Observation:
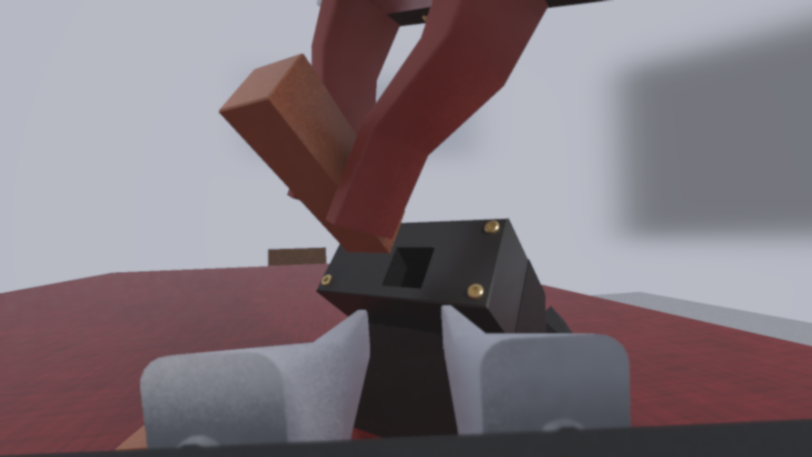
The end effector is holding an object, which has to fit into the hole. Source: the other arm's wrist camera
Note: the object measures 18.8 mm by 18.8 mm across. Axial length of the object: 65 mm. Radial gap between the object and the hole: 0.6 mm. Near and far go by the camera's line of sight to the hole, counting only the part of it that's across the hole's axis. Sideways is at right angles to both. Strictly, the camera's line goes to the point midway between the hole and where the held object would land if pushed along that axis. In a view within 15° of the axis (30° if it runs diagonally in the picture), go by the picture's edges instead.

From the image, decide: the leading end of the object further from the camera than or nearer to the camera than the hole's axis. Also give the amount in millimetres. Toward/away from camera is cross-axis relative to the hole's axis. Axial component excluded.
2 mm nearer
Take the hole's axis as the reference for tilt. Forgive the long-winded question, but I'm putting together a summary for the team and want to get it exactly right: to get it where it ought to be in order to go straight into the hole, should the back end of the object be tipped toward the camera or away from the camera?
Away
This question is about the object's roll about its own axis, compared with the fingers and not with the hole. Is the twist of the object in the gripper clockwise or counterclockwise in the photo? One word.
counterclockwise
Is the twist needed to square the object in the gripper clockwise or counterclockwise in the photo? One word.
clockwise
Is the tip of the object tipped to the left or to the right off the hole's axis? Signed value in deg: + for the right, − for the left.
-3
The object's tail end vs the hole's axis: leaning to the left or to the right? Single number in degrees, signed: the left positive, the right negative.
-3
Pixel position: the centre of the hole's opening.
[408, 266]
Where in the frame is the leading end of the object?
[377, 232]
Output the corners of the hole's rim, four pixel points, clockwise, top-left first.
[396, 246], [435, 247], [421, 288], [381, 285]
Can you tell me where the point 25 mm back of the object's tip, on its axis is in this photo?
[342, 187]
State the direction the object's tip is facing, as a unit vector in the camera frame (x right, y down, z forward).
[0.40, 0.60, 0.69]
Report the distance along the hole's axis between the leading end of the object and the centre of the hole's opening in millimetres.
26 mm
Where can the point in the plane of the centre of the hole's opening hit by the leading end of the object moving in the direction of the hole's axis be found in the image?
[409, 269]
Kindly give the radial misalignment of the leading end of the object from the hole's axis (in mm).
2
